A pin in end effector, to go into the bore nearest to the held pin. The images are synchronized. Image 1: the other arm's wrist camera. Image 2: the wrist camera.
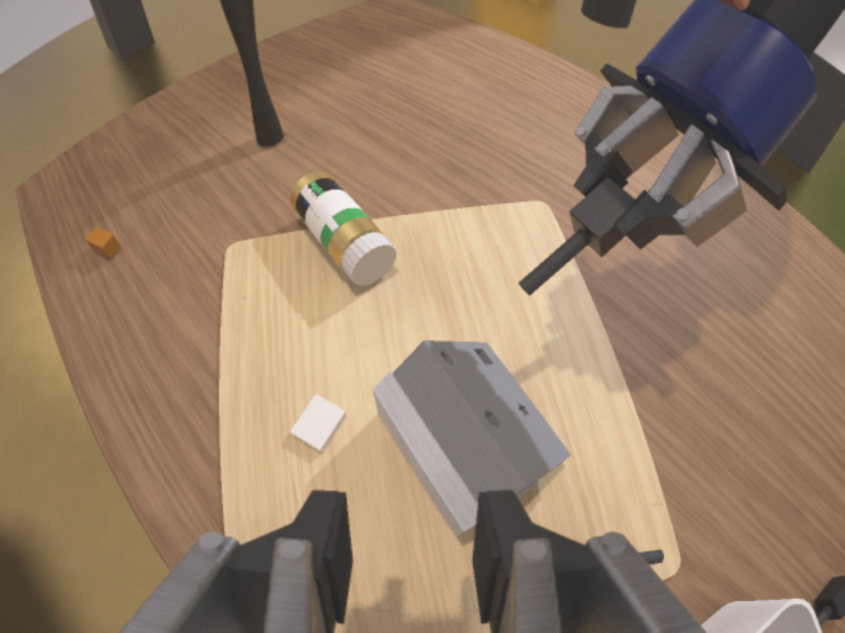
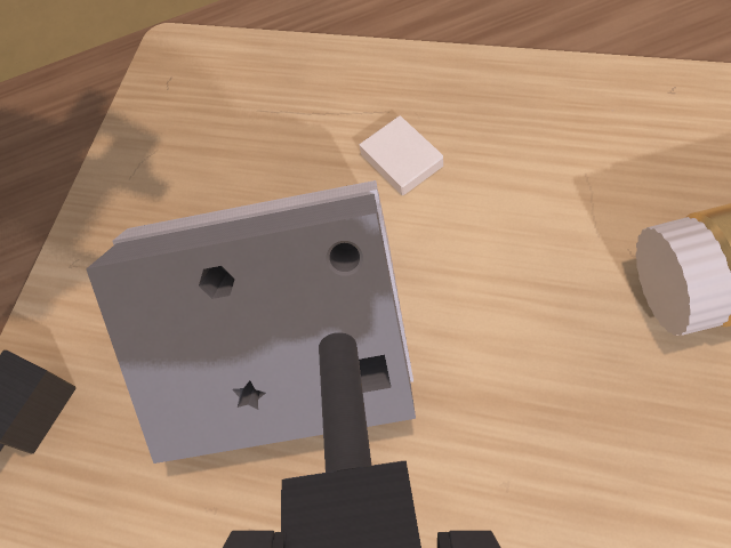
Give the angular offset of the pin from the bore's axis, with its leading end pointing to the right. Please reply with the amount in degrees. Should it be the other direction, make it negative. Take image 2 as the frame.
-6
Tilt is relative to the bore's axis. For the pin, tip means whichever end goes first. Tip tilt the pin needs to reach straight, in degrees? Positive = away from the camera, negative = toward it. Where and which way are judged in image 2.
+17°
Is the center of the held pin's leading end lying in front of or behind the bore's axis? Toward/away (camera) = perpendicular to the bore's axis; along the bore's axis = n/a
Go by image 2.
Behind
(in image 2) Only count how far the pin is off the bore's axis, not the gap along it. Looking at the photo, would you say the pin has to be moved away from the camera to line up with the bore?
No
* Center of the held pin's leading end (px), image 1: [523, 289]
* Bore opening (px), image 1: [448, 357]
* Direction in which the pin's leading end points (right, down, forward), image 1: [-0.75, 0.65, 0.14]
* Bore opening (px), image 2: [344, 258]
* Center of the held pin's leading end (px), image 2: [337, 347]
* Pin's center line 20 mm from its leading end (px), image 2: [344, 424]
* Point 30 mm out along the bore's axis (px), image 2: [341, 300]
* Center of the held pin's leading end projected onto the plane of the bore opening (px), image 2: [343, 271]
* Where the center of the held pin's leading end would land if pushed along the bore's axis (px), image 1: [454, 359]
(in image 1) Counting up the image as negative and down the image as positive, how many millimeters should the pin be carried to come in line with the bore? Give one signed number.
-2 mm
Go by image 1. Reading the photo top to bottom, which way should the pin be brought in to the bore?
Toward the top
